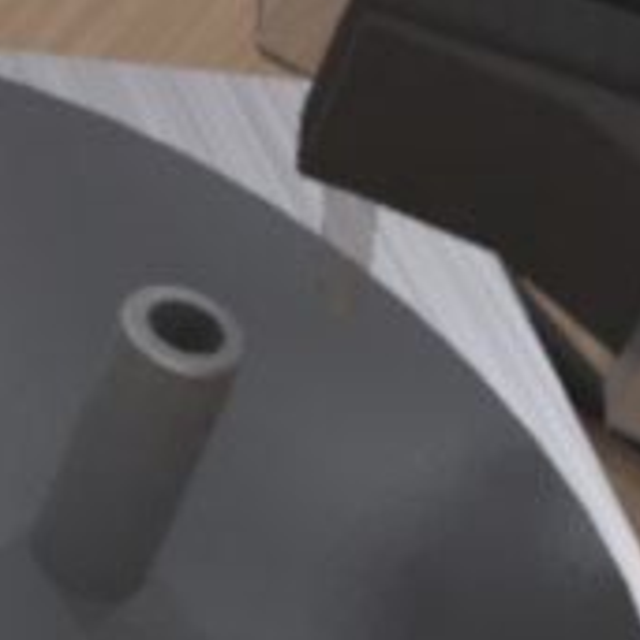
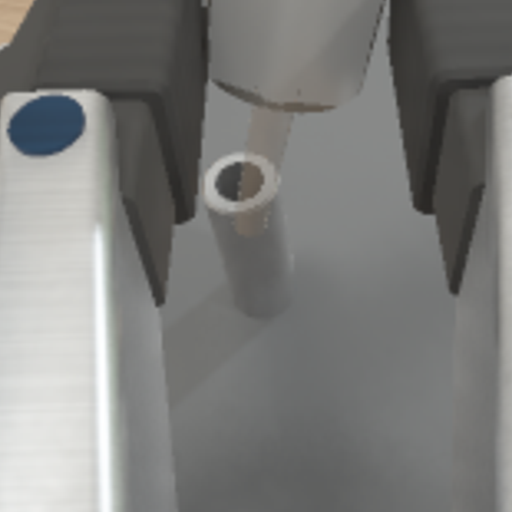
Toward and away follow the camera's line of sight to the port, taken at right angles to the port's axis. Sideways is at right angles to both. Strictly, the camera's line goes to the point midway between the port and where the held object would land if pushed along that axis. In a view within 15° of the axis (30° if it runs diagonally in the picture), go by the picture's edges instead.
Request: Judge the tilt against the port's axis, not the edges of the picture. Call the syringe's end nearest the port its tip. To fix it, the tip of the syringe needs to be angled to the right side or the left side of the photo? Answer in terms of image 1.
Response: It needs to be angled to the left side.

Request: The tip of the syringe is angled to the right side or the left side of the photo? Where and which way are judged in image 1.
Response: It is angled to the right side.

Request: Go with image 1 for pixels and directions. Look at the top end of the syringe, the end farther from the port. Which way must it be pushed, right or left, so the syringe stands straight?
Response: Right

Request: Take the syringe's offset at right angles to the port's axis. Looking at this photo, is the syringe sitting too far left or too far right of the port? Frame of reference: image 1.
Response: It's sitting too far right.

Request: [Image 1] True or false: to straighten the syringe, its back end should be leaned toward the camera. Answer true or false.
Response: true
